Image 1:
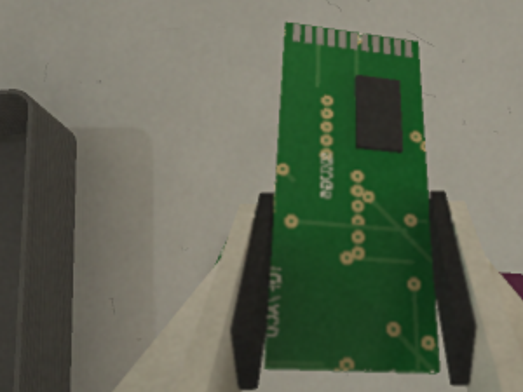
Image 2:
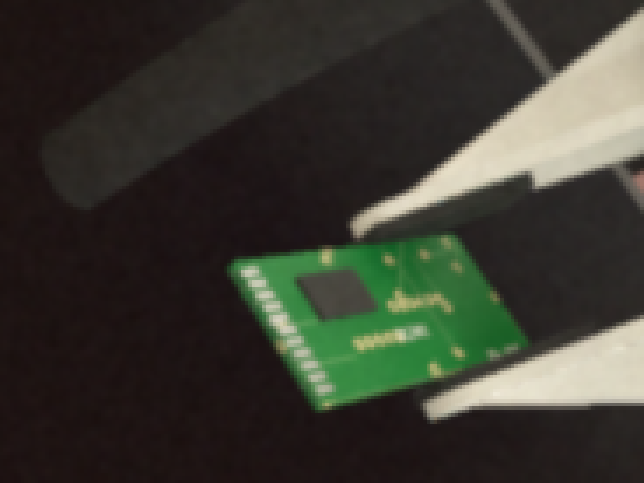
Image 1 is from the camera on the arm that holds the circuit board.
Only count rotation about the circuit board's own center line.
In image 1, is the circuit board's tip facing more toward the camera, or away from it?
away
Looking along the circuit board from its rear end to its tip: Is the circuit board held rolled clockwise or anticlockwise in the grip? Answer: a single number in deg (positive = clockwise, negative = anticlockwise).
13
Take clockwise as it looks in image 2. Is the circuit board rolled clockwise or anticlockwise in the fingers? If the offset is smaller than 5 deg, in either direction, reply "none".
anticlockwise
